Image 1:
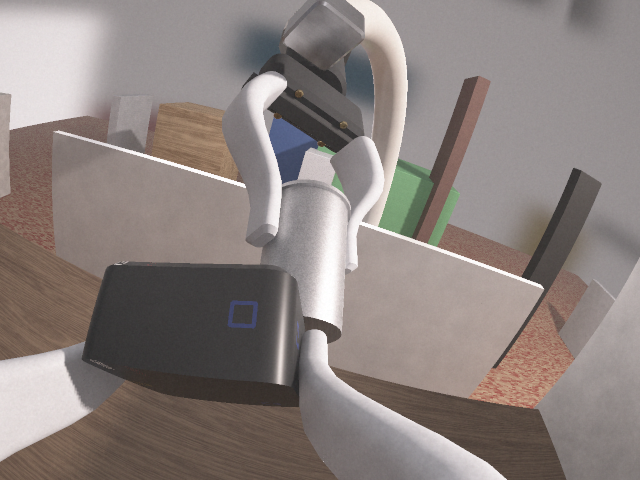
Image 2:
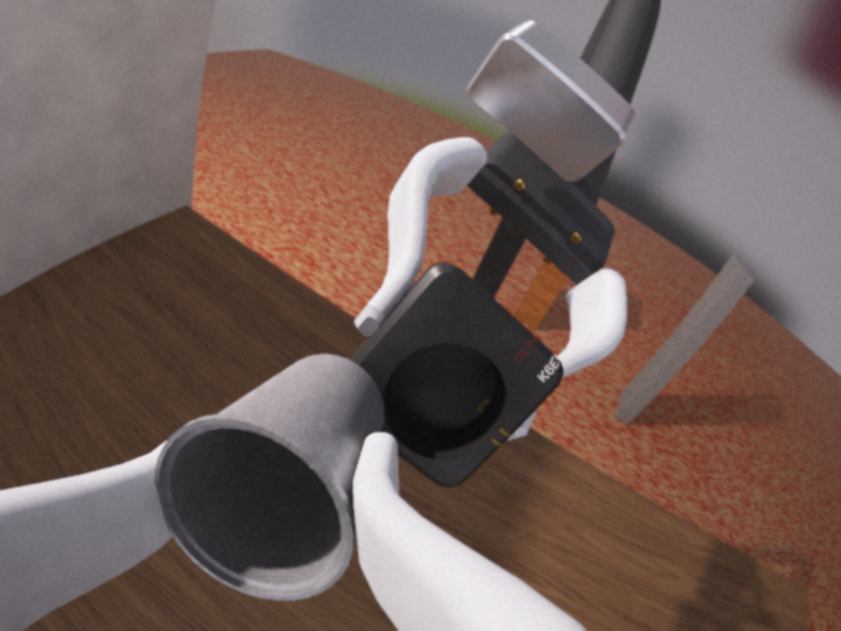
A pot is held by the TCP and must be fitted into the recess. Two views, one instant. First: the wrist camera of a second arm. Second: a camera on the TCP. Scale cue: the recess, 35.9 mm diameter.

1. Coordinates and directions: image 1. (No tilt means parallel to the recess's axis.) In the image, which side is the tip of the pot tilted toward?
Left
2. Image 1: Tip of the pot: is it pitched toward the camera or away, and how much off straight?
Toward, 2°
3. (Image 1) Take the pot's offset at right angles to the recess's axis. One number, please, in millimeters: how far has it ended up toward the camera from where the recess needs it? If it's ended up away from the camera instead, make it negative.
-17.8 mm
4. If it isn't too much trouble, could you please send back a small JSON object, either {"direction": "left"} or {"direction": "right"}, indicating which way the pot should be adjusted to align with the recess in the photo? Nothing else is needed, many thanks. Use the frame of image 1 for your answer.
{"direction": "left"}
